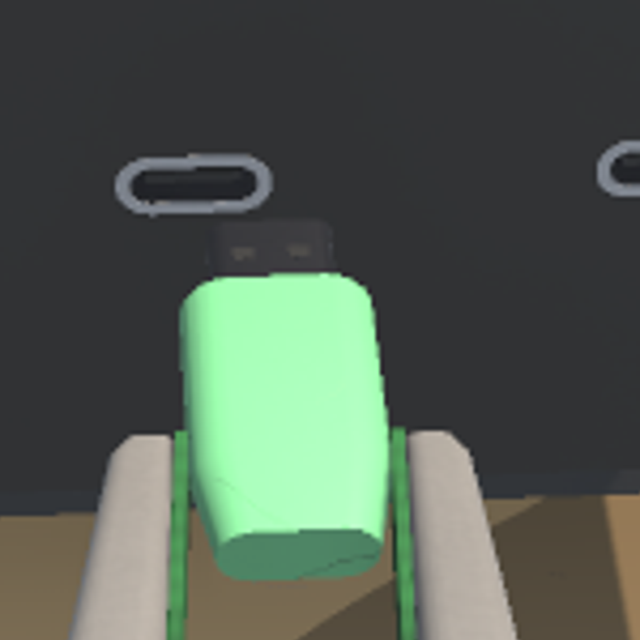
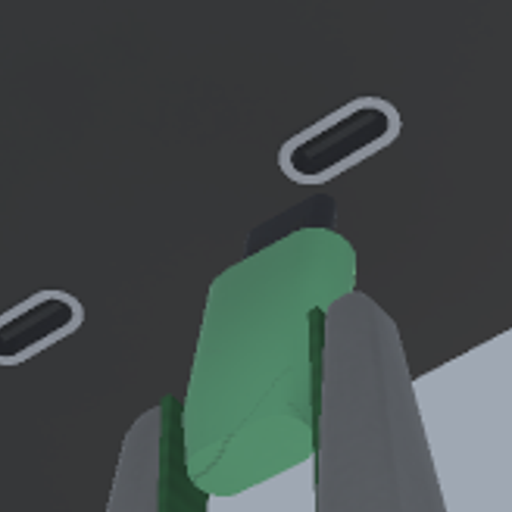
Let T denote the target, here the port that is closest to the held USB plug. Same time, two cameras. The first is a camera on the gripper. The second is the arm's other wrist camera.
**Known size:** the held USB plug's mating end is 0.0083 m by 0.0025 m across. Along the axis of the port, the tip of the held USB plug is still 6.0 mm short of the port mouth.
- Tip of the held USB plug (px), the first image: (267, 231)
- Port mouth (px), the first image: (193, 184)
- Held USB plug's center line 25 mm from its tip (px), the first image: (295, 516)
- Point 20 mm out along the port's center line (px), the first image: (199, 385)
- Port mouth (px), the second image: (339, 141)
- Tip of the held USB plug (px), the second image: (291, 221)
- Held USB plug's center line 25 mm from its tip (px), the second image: (255, 427)
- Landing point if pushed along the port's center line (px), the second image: (295, 176)
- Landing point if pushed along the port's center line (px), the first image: (264, 174)
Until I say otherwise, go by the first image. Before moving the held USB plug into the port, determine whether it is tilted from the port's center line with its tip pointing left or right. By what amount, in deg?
Left, 1°
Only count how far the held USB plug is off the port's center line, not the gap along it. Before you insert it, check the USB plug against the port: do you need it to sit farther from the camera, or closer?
Farther
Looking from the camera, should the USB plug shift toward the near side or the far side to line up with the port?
Far side
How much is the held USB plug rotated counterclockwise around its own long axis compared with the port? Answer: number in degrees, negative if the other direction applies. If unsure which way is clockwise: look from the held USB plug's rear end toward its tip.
-1
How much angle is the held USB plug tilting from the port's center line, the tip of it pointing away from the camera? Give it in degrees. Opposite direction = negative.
-3
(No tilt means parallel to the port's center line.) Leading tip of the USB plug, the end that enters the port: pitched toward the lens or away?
Toward the lens
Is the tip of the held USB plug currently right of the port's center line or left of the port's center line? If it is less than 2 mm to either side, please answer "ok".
Right
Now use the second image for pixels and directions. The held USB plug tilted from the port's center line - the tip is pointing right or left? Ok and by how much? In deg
Right, 3°
